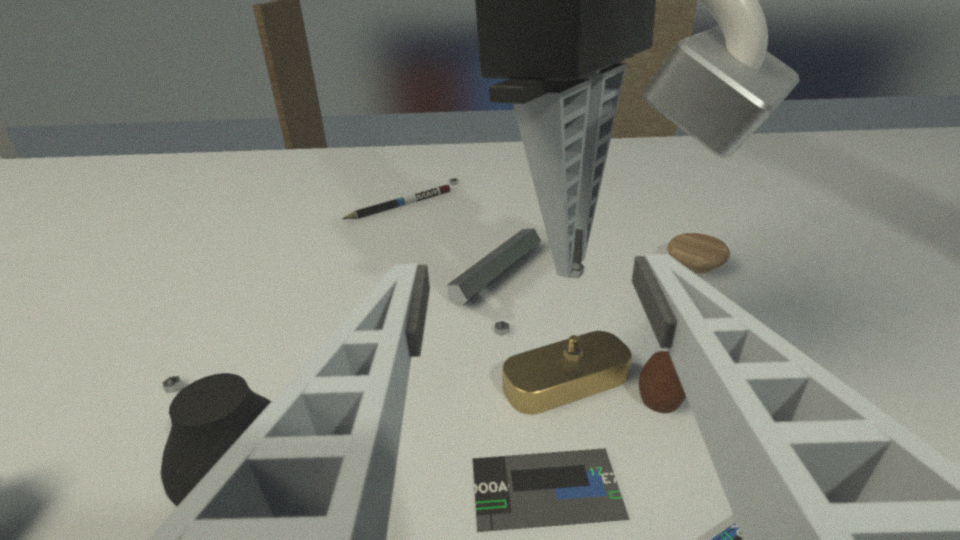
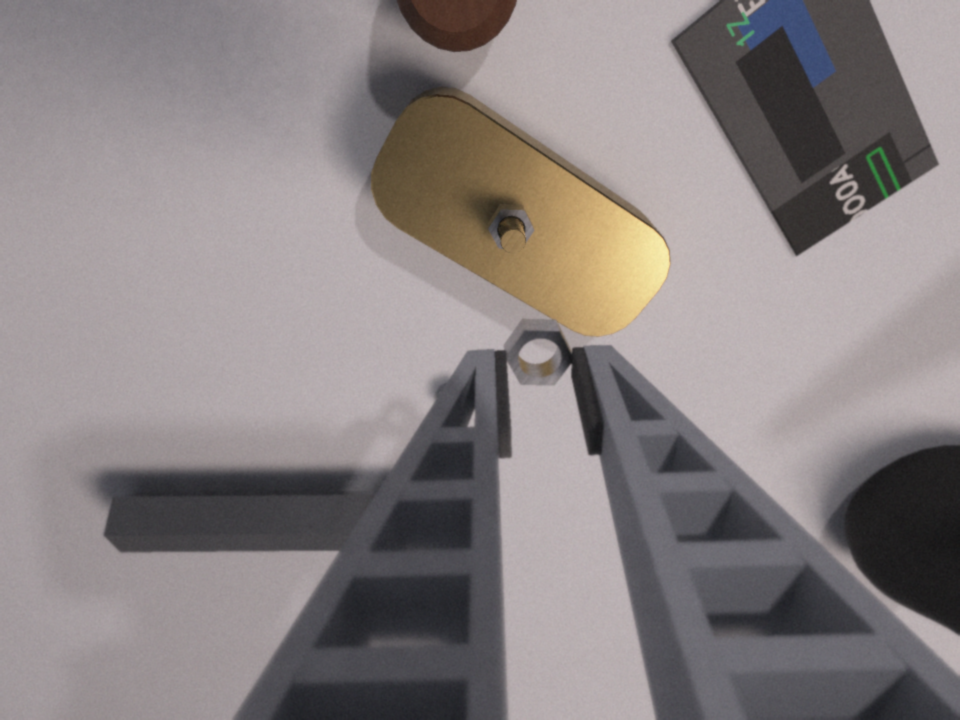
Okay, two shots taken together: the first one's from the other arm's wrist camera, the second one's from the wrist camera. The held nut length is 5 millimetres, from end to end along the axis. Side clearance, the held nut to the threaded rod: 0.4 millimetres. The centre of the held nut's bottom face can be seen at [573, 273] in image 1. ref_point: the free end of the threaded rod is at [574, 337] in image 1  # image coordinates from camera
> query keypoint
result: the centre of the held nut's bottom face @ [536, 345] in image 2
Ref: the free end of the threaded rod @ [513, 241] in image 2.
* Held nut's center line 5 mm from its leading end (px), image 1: [574, 265]
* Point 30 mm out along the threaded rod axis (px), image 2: [522, 294]
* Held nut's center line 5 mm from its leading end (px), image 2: [539, 358]
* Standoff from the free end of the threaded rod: 44 mm
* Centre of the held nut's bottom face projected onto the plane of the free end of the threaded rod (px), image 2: [519, 254]
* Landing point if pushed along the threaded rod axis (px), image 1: [568, 337]
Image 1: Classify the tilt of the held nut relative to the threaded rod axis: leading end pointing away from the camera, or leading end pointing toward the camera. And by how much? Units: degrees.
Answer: Away, 2°
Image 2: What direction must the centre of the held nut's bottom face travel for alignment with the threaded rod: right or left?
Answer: Left
